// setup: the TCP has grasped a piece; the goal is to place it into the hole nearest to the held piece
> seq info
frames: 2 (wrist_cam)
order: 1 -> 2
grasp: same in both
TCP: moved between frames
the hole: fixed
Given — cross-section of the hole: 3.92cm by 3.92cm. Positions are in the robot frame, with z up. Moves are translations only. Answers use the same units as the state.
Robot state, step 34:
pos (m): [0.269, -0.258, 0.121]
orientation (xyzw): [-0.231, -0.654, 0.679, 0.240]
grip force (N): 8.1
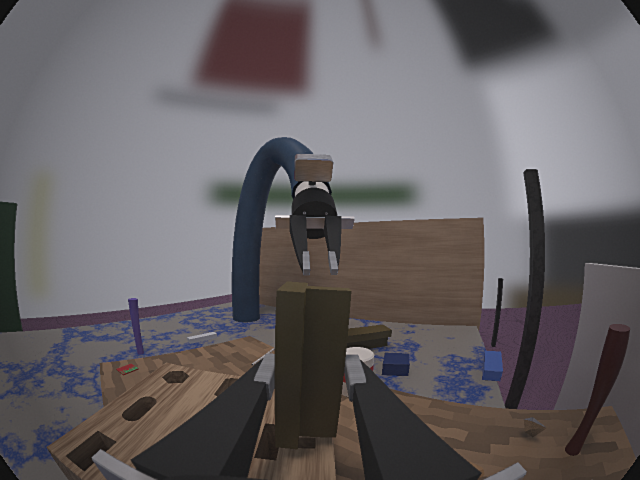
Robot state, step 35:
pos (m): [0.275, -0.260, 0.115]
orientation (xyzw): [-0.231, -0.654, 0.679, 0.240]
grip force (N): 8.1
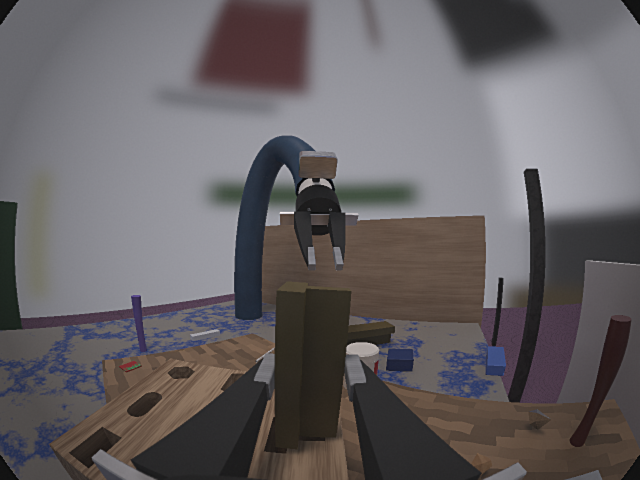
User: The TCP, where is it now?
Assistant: [0.275, -0.260, 0.115]
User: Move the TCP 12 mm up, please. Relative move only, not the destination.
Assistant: [0.000, 0.000, 0.012]
